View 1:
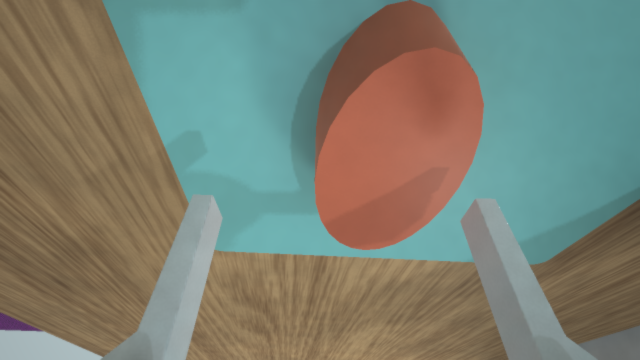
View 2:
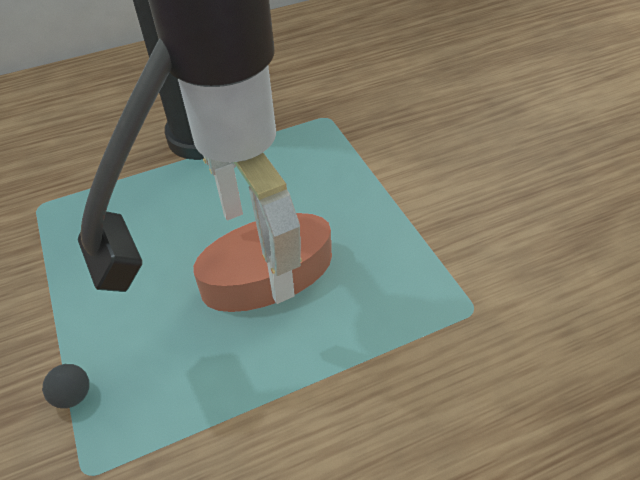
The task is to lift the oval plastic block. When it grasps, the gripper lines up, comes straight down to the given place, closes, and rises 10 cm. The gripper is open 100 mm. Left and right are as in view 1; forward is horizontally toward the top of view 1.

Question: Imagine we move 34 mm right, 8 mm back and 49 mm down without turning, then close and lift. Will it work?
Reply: Yes.
